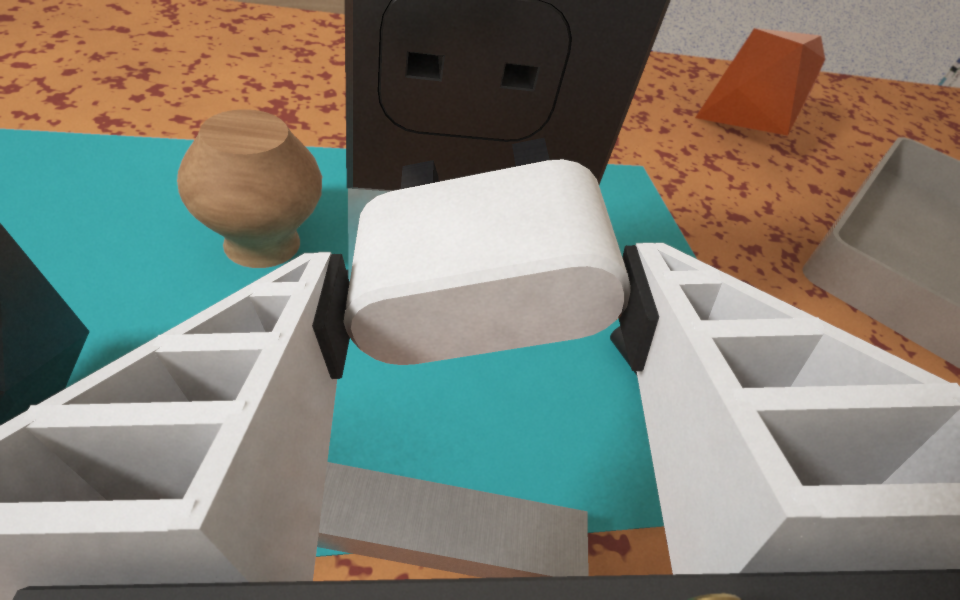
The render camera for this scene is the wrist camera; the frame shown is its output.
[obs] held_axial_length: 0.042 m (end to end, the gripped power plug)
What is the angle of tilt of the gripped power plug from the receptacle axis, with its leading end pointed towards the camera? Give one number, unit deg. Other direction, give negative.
-1
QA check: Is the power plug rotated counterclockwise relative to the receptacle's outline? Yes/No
Yes
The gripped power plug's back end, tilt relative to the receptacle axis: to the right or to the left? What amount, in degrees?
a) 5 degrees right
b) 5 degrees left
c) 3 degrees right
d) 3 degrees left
d
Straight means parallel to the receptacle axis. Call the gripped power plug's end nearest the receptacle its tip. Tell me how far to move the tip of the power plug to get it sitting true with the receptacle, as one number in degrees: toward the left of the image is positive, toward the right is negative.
3°
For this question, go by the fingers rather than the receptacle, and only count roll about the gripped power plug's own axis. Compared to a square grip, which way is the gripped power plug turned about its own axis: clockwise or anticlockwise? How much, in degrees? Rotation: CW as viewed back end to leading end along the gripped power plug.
anticlockwise, 10 degrees
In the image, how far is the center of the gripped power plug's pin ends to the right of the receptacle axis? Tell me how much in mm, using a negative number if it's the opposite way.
-3
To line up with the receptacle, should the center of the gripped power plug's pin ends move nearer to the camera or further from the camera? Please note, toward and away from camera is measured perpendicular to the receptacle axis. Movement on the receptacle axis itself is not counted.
nearer
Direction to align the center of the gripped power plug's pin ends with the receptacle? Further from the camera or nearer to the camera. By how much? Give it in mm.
nearer, 4 mm
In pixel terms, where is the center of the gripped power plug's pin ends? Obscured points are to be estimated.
(474, 159)
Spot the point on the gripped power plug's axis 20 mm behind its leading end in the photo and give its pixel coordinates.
(479, 223)
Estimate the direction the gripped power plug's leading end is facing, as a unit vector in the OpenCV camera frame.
[-0.04, -0.73, 0.68]
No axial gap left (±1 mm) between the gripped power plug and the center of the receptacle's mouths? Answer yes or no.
no
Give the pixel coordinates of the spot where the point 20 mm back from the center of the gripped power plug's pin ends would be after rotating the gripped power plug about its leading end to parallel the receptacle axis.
(484, 224)
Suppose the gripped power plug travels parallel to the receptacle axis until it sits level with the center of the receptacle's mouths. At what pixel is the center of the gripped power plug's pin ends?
(463, 89)
